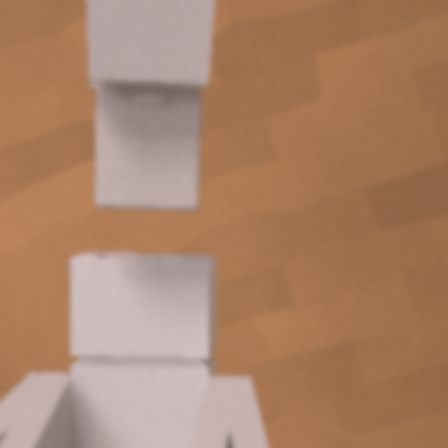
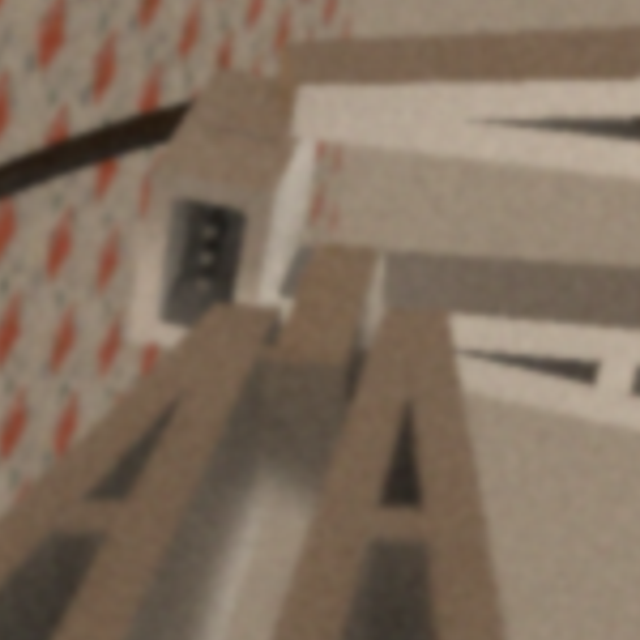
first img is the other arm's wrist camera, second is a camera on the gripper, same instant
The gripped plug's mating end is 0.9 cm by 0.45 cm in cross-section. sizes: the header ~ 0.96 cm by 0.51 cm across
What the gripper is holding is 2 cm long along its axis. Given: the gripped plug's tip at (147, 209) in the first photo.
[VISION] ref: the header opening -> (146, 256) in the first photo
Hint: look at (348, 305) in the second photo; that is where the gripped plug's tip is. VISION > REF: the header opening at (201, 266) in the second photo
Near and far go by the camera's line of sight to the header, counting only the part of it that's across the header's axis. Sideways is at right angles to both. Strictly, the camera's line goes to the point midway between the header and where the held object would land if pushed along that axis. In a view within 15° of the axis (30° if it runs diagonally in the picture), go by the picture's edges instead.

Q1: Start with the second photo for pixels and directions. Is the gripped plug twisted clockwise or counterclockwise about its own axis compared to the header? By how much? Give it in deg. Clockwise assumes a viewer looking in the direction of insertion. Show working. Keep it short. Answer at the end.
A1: Across its tip, its midline runs from (314, 302) to (381, 307)
Matched to the header, that would run from (314, 298) to (381, 311)
So it's rolled about 7° counterclockwise
=> Counterclockwise, 7°
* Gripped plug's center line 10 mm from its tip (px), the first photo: (150, 94)
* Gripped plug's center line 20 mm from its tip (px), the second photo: (300, 441)
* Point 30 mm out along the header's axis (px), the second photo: (90, 478)
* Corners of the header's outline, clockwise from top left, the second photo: (172, 195), (248, 210), (228, 336), (154, 322)
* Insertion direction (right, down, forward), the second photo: [-0.03, -0.37, 0.93]
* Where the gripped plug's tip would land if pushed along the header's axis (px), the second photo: (357, 277)
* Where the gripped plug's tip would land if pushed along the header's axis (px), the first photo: (147, 262)
